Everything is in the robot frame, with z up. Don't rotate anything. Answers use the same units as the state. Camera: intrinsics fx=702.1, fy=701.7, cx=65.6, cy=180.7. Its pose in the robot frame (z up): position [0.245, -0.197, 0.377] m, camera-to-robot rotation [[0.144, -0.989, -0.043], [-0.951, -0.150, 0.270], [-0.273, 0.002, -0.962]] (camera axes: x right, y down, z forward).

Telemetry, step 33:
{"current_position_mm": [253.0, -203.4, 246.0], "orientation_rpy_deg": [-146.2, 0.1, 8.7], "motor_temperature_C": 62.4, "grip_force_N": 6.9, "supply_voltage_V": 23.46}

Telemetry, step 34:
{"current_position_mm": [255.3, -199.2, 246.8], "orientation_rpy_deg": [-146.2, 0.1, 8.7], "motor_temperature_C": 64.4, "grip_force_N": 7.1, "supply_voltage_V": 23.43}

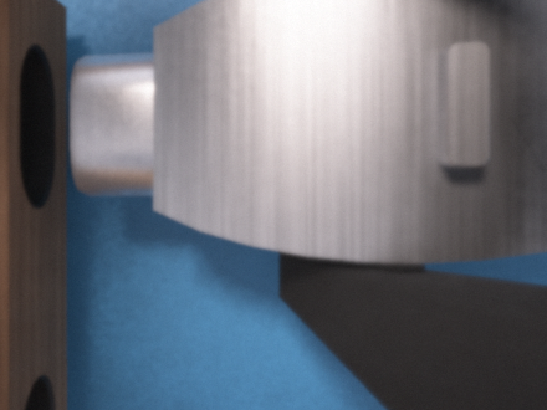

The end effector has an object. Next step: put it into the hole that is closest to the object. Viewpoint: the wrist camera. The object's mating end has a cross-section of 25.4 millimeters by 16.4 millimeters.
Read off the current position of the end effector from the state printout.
[255.3, -199.2, 246.8]

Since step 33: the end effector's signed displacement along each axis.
[2.3, 4.2, 0.8]

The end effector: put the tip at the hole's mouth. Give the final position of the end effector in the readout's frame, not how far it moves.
[254.0, -191.2, 247.4]

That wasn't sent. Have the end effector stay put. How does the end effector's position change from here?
[0.0, 0.0, 0.0]
